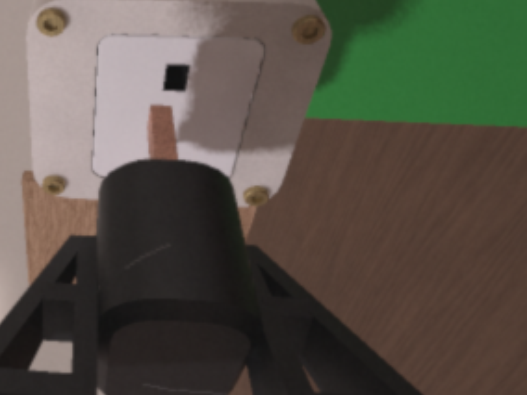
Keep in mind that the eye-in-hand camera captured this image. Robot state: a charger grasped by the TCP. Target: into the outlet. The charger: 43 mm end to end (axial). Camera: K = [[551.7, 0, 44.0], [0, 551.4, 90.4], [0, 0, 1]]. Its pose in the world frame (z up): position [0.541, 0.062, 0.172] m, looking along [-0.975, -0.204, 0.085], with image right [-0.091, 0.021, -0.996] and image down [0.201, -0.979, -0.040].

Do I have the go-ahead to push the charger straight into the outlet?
No. Tilt the charger's back end 5° closer to the camera, pivoting on its leading end. Shift the charger 4.6 mm right and 4.3 mm farther from the camera. Then slide it straight in.

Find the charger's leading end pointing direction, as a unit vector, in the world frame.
[-0.86, 0.51, 0.01]

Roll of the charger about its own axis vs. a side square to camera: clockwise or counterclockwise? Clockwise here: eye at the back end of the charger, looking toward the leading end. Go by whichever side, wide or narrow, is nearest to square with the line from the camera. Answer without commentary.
Clockwise

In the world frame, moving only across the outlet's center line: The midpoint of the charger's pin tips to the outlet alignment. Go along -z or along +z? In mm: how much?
5.3 mm -z
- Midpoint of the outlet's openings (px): [170, 116]
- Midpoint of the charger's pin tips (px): [152, 153]
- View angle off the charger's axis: 49°
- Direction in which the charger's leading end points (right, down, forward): [0.08, -0.67, 0.74]
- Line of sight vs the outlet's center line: 40°
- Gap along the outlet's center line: 16.2 mm
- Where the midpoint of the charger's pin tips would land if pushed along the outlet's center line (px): [148, 103]
